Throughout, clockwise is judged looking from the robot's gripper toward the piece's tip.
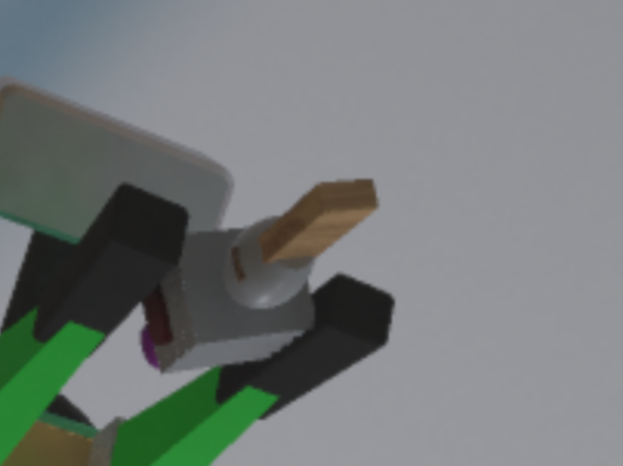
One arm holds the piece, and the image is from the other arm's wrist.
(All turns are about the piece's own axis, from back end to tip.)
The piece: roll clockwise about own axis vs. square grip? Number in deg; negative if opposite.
27

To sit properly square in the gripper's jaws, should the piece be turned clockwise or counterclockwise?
Counterclockwise
